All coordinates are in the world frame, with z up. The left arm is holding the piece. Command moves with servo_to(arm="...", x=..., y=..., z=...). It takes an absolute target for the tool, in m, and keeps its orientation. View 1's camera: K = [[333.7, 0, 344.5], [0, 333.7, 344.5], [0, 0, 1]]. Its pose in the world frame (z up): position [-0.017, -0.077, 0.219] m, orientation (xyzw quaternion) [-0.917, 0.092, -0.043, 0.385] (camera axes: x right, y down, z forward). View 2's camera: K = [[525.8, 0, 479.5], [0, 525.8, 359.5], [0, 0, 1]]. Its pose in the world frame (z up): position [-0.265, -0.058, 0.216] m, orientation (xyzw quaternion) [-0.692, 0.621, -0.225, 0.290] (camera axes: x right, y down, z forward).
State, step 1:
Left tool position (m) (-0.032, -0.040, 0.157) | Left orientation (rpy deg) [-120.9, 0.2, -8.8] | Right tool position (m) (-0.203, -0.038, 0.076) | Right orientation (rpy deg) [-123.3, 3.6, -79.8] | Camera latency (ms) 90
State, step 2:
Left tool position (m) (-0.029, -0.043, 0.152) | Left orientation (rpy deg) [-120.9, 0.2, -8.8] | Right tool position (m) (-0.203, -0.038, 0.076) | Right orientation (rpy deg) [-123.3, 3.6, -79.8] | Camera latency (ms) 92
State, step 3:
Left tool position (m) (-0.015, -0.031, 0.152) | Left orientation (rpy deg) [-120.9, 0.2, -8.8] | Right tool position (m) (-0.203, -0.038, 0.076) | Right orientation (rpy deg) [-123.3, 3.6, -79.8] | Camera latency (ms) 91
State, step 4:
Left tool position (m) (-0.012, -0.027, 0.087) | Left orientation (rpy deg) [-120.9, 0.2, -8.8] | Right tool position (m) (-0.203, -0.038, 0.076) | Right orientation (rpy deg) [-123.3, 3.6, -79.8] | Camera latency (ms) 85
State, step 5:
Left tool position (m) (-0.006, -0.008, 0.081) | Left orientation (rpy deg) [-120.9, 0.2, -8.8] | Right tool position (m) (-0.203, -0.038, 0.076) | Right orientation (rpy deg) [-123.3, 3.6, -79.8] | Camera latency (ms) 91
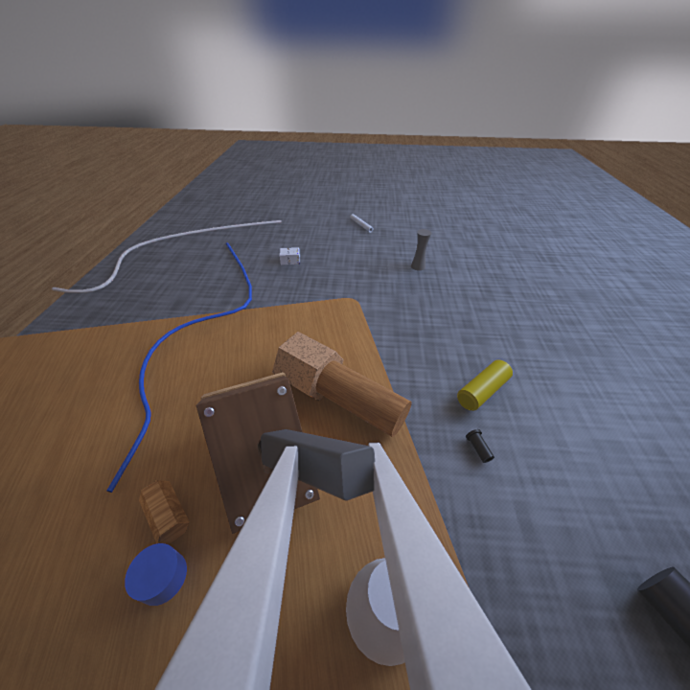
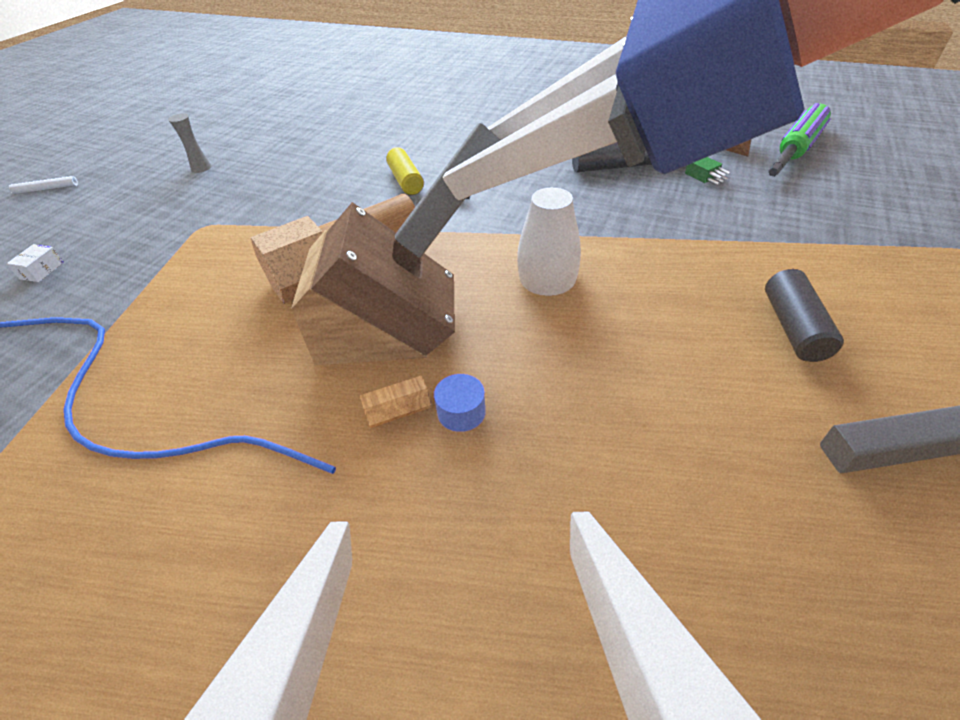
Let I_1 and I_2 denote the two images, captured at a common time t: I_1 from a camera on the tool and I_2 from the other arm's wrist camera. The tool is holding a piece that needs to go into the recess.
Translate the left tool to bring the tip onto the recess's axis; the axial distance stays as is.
servo_to(arm="left", x=-0.005, y=-0.012, z=0.077)

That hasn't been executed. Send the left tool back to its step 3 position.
servo_to(arm="left", x=-0.015, y=-0.031, z=0.152)
